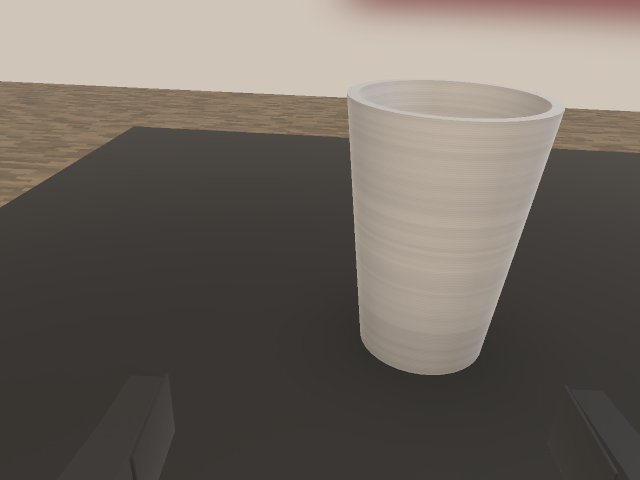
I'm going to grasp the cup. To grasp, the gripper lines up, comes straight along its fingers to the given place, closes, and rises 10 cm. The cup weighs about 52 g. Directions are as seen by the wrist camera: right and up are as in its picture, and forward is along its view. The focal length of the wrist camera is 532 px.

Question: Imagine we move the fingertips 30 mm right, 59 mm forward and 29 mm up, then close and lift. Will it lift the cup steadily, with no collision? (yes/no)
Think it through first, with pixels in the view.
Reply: Open fingertips: (321, 253) and (569, 261)
Their height above the table: 45 mm
Way in: clear.
The fingers overlap it by 8 mm from their tips.
They meet a corner or a slope.
That's too steep for friction to hold.
Answer: no
